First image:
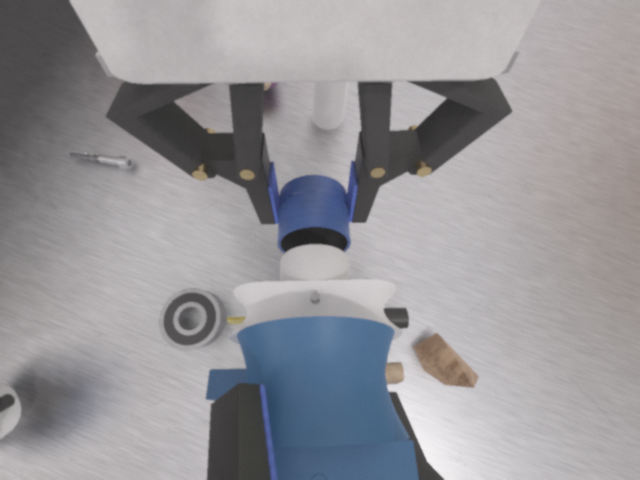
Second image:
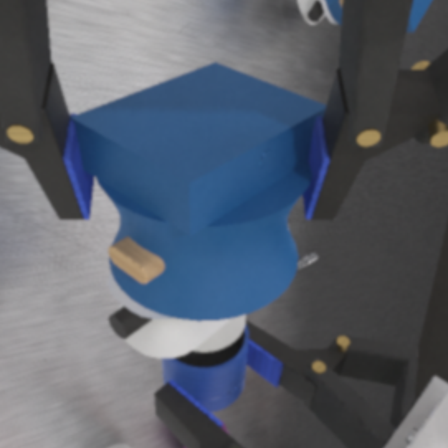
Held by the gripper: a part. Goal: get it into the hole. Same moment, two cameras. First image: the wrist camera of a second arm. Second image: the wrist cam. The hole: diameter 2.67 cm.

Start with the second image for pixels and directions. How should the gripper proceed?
It's lined up and straight, so slide it straight in.
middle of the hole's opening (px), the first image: [314, 244]
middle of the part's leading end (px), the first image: [314, 259]
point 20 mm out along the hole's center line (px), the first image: [315, 292]
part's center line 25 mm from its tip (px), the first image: [315, 324]
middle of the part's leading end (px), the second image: [204, 320]
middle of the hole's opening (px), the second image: [204, 334]
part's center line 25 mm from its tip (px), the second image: [204, 262]
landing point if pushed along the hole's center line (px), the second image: [204, 334]
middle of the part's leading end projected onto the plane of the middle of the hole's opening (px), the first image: [314, 244]
